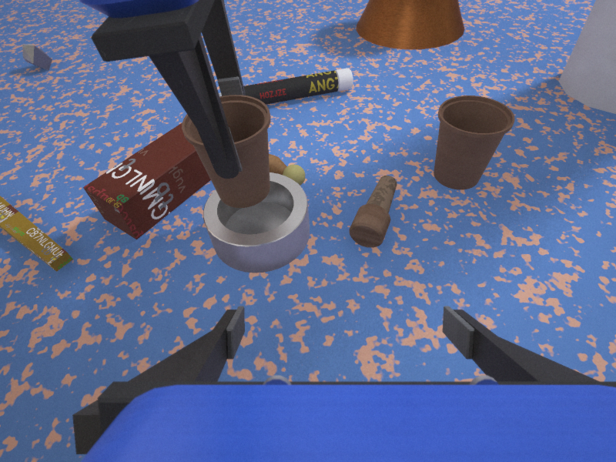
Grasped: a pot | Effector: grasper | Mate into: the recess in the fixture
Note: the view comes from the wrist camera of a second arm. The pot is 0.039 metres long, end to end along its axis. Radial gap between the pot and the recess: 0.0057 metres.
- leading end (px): [244, 189]
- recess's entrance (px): [255, 205]
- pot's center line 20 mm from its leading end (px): [235, 156]
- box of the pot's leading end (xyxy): [219, 172, 270, 207]
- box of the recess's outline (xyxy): [217, 180, 293, 234]
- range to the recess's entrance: 17.6 cm
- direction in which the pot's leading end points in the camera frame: [0.06, 0.63, 0.77]
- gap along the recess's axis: 2.9 mm
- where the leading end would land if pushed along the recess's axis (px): [245, 193]
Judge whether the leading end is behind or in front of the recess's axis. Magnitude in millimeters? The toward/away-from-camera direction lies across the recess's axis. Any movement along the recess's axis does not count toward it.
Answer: 9.5 mm behind
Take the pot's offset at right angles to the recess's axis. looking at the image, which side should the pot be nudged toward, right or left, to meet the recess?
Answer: right
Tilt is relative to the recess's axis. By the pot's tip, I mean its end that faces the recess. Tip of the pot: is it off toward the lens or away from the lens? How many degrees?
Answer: Away from the lens, 2°
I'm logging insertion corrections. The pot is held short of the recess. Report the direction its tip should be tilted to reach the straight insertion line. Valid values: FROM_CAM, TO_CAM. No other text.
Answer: TO_CAM
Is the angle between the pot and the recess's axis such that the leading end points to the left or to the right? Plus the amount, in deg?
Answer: 1° right
